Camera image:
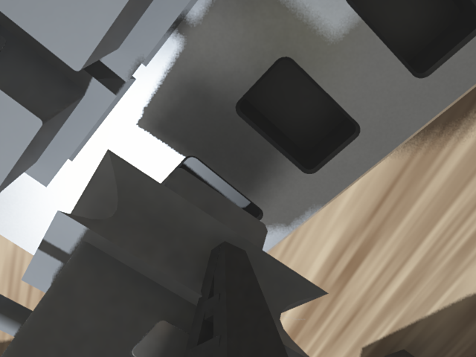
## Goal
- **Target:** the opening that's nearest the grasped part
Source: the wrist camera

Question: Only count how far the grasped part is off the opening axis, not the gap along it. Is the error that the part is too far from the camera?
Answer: No
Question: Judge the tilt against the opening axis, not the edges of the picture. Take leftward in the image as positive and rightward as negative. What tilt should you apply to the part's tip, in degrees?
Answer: 8°
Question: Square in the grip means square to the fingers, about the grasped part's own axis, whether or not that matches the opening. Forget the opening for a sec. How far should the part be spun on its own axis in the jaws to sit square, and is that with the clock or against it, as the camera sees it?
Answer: 5 degrees with the clock
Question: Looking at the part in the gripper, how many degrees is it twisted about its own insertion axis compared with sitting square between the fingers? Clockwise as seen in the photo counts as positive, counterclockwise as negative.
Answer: -5°
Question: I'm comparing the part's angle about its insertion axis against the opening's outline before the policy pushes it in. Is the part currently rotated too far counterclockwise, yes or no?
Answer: Yes.
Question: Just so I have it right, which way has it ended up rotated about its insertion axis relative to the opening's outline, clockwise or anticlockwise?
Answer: Anticlockwise
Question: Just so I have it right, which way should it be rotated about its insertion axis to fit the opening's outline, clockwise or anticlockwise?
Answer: Clockwise
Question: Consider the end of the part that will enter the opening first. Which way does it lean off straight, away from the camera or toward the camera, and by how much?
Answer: Toward the camera, 17°
